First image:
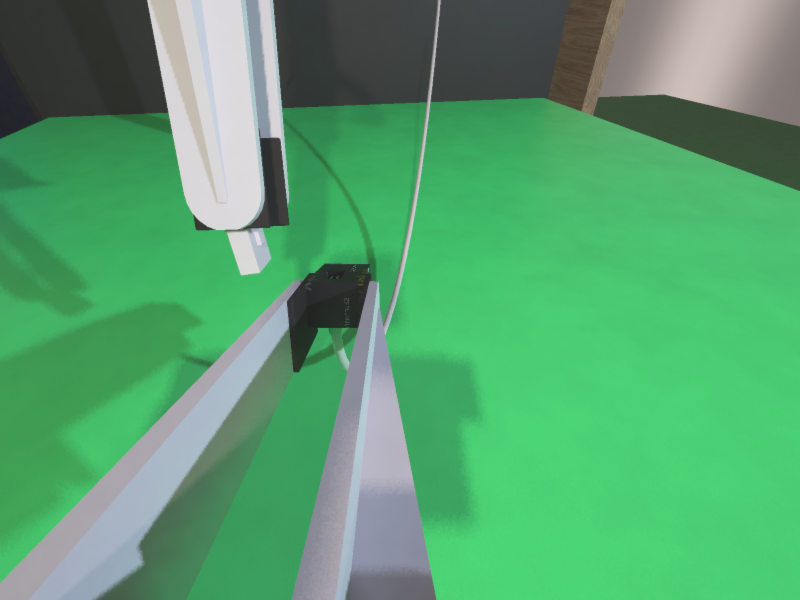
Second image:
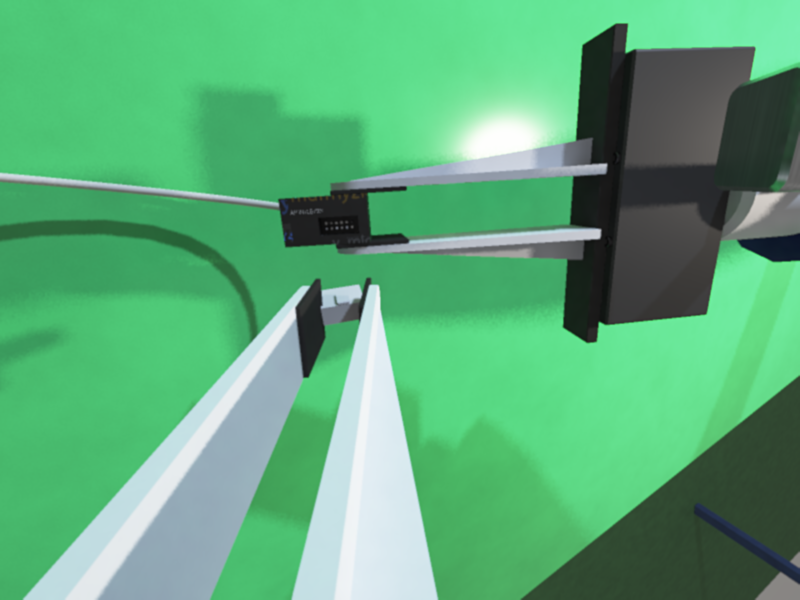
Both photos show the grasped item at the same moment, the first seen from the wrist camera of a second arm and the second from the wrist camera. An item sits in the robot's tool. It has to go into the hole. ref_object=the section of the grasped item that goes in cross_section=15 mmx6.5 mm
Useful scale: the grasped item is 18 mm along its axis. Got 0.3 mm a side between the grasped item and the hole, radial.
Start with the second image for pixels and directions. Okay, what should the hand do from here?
Tilt the item's rear end 10 degrees left and 8 degrees up in the image, pivoting on its leading end. Turn it 2 degrees clockwise, as seen from its rear end. Shift the item 27 mm up in the image. Then guide it straight in.
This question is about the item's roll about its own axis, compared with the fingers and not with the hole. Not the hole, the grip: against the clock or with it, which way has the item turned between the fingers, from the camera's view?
against
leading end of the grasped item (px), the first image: (257, 267)
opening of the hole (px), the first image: (333, 274)
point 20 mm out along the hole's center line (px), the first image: (331, 216)
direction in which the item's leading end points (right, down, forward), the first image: [0.13, 0.90, 0.42]
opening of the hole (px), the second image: (338, 225)
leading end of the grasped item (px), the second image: (341, 294)
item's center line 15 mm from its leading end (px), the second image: (344, 310)
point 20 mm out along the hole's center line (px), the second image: (331, 231)
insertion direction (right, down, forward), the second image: [-0.04, -0.28, 0.96]
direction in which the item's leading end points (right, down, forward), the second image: [-0.22, -0.40, 0.89]
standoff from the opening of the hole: 2 mm
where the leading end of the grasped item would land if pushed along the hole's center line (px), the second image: (342, 293)
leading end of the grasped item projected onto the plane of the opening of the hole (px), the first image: (257, 272)
